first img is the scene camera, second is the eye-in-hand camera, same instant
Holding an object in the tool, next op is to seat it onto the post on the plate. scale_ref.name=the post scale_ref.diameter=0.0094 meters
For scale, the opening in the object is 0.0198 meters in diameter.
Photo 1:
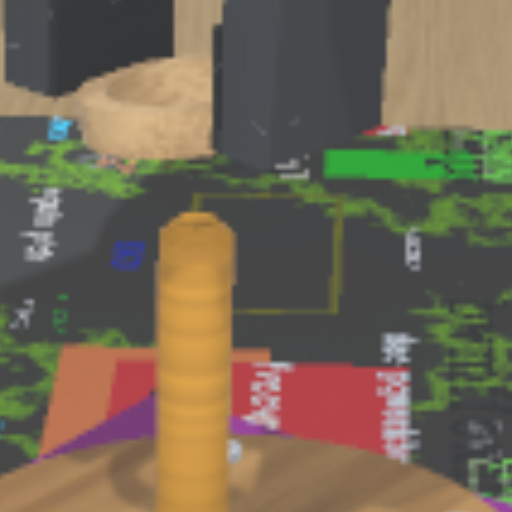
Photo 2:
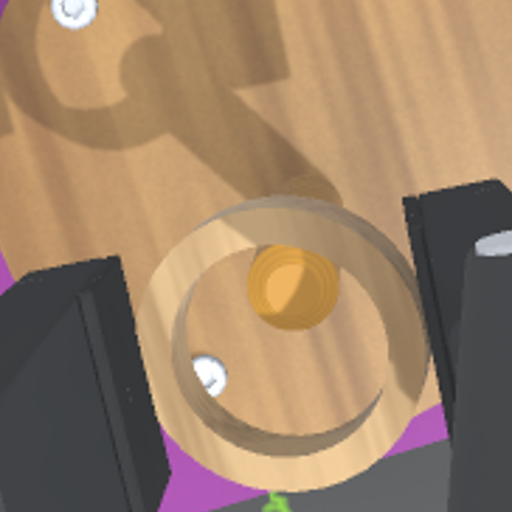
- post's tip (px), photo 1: (196, 220)
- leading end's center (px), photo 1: (189, 129)
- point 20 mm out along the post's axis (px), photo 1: (198, 69)
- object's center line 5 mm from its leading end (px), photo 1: (185, 90)
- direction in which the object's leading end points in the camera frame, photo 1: [0.08, 0.97, 0.23]
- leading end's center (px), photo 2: (290, 334)
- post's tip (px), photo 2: (292, 290)
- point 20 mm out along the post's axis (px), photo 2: (282, 338)
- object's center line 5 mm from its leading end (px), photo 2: (280, 350)
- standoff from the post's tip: 12 mm
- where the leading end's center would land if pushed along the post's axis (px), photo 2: (295, 305)
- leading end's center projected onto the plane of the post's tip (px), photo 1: (188, 223)
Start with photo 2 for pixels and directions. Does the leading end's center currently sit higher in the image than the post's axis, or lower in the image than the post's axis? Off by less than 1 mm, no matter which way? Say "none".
lower
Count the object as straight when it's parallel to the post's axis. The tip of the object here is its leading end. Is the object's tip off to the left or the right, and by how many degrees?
The right, 8°
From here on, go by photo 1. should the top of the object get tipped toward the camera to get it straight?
yes
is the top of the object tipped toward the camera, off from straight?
no
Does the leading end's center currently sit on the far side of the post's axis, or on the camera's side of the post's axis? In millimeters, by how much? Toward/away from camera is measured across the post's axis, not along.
camera's side, 1 mm
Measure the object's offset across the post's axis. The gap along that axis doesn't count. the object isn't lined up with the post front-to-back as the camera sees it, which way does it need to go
back, away from the camera
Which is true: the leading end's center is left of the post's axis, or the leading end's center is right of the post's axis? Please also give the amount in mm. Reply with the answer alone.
left, 1 mm
